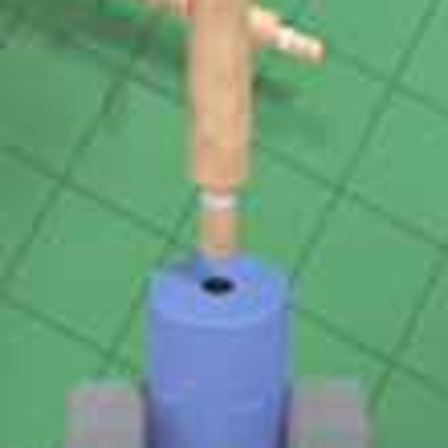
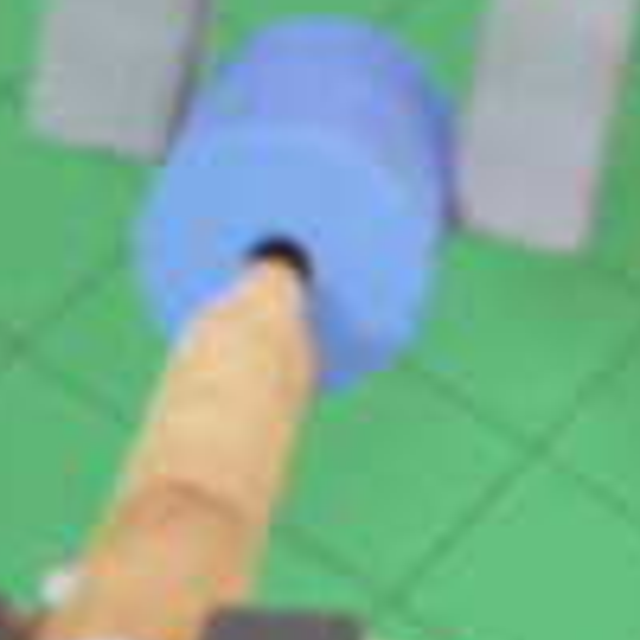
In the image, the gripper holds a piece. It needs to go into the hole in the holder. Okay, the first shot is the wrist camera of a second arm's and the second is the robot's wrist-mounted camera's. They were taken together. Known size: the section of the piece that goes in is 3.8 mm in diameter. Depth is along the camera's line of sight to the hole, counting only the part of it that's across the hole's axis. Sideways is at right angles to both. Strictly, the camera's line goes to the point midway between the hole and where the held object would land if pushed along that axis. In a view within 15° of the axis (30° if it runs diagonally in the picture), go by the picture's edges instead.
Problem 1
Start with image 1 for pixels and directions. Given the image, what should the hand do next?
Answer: It's lined up and straight, so slide it straight in.
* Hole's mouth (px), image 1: (218, 286)
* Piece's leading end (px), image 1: (218, 249)
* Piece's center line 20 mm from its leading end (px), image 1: (219, 89)
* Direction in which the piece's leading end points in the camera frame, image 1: [-0.02, 0.97, 0.25]
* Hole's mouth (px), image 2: (279, 266)
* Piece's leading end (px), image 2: (268, 293)
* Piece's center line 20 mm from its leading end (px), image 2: (217, 433)
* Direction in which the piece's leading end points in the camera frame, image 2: [-0.03, -0.46, 0.89]
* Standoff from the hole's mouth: 4.8 mm
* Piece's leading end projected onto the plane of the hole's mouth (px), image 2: (279, 264)
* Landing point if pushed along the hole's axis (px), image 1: (218, 286)

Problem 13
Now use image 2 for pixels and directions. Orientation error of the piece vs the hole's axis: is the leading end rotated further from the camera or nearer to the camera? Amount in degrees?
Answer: 0 degrees
